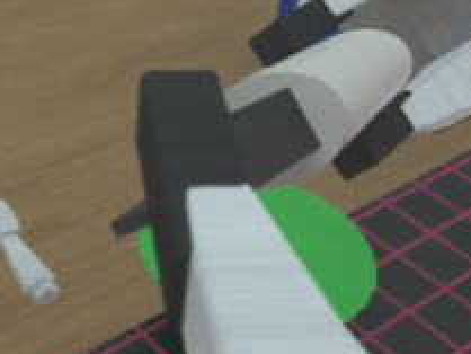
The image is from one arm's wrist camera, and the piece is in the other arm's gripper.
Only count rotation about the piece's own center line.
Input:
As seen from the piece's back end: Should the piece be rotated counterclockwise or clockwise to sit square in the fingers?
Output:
Clockwise

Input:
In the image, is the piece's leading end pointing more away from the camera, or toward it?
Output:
Toward
